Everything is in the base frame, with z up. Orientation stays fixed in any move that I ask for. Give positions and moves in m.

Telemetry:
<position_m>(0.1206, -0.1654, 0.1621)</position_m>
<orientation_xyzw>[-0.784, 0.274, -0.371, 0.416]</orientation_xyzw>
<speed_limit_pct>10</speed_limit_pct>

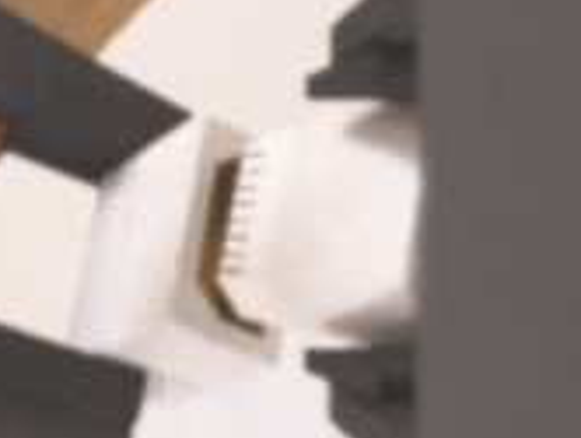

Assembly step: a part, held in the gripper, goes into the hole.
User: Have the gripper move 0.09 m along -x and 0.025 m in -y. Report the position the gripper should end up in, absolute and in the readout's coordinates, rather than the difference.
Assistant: (0.0306, -0.1904, 0.1621)
